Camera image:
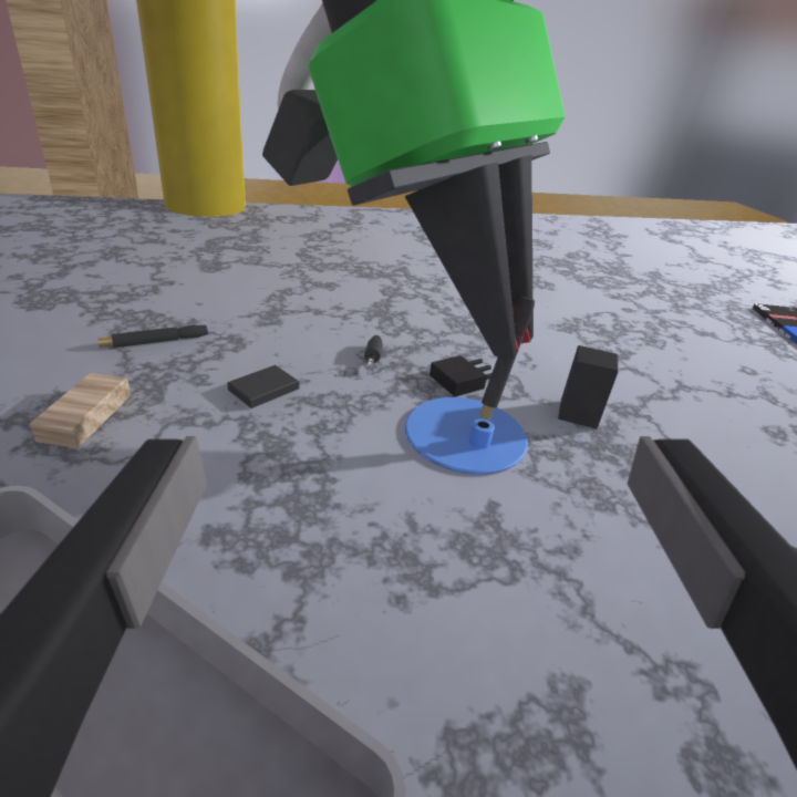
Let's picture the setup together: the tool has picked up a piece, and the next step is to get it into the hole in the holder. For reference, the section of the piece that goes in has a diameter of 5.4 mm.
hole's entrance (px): (483, 424)
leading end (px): (484, 417)
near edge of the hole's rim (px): (482, 428)
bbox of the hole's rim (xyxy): [477, 421, 489, 428]
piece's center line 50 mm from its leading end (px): (521, 316)
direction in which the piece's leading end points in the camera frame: [-0.29, 0.91, 0.29]
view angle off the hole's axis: 55.5°
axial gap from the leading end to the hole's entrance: 0.32 cm
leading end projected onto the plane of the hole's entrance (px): (483, 423)
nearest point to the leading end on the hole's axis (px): (484, 419)
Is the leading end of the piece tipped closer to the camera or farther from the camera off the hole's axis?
closer
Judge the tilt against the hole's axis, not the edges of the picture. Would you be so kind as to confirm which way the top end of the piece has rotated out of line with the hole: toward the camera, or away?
Away
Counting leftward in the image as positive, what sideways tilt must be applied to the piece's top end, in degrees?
7.3°
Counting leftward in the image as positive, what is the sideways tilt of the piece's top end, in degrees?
-7.3°
